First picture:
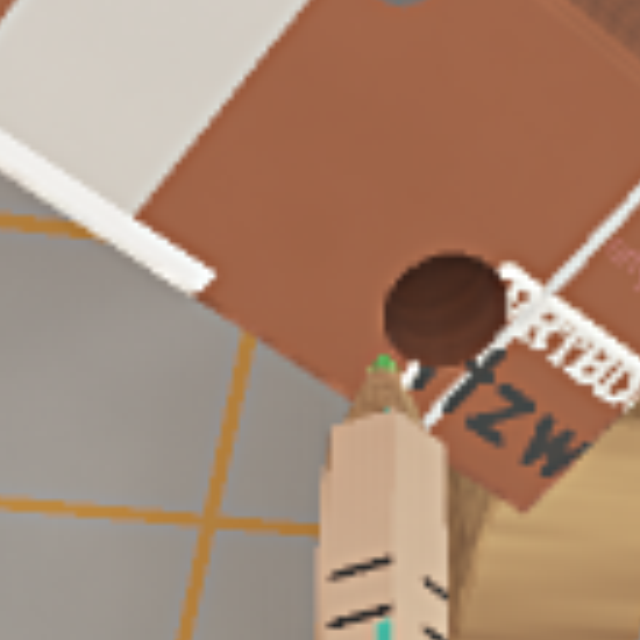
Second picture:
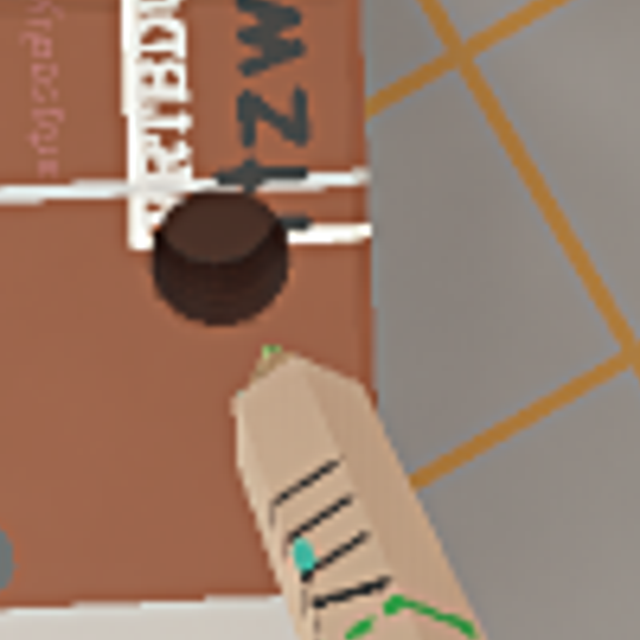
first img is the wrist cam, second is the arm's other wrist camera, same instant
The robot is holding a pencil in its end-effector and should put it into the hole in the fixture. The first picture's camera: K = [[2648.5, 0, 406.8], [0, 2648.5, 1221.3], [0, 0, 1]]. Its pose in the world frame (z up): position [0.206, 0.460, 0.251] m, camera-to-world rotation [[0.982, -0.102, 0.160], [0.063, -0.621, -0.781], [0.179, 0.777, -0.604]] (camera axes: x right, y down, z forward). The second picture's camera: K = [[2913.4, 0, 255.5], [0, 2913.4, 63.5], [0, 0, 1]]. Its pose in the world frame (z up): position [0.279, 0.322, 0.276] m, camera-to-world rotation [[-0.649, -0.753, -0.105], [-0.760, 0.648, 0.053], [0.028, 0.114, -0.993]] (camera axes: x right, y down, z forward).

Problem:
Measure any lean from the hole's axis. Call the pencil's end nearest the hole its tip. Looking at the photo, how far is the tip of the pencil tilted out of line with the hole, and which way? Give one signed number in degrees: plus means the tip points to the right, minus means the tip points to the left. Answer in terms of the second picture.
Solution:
-6°
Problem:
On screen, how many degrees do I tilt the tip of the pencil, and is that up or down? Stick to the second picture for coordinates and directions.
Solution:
8°, down
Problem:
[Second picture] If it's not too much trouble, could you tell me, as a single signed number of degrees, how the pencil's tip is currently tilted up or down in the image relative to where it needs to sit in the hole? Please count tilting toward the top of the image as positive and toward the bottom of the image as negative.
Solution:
+8°
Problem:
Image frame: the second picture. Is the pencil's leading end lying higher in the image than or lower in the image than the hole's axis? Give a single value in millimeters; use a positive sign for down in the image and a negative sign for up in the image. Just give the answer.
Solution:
5.4
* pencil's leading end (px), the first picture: (384, 359)
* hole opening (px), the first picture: (446, 314)
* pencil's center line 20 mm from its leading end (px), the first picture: (382, 521)
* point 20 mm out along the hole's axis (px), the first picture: (498, 470)
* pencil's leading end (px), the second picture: (269, 353)
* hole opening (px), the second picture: (220, 258)
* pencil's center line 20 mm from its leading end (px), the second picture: (316, 465)
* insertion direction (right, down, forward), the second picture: [-0.03, -0.11, 0.99]
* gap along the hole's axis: 6.9 mm
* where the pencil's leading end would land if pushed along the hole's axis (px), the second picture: (266, 332)
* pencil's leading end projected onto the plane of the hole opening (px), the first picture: (368, 307)
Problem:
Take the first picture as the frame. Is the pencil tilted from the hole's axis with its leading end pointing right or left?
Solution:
right
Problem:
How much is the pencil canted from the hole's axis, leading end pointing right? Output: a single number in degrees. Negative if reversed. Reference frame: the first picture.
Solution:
10
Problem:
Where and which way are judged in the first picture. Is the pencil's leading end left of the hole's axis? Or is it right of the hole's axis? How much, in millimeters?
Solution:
5.6 mm left
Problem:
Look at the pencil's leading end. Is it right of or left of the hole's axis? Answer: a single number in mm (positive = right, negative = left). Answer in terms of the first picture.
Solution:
-5.6
